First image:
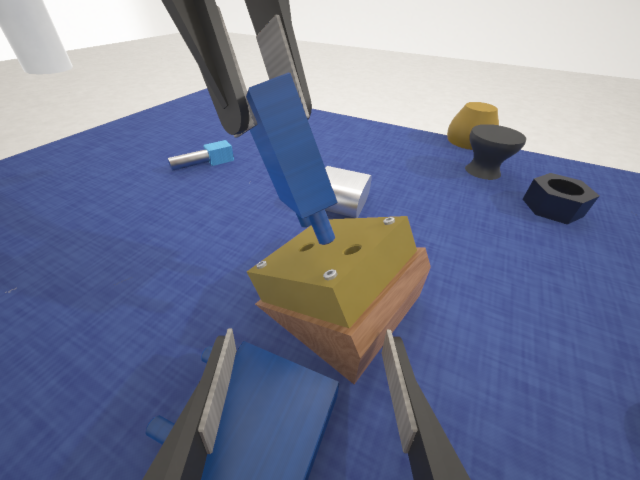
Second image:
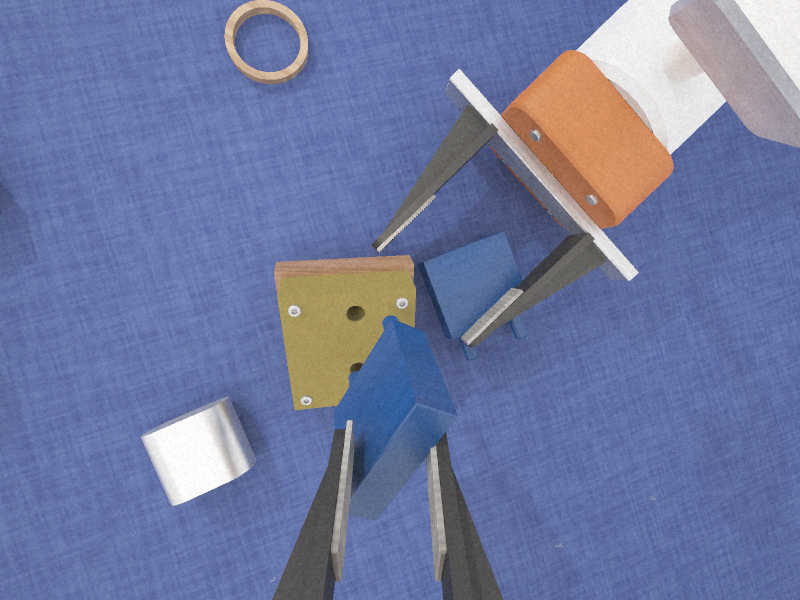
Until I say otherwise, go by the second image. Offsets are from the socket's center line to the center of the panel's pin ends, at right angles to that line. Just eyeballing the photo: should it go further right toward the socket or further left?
It should go further left.
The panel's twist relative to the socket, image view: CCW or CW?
CW
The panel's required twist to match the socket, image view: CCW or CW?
CCW
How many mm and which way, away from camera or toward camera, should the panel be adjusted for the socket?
3 mm away from the camera.
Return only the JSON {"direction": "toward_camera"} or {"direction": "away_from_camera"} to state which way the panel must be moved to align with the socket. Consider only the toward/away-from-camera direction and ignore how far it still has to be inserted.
{"direction": "away_from_camera"}
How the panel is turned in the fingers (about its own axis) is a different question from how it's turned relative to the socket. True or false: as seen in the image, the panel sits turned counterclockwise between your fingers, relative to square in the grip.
False
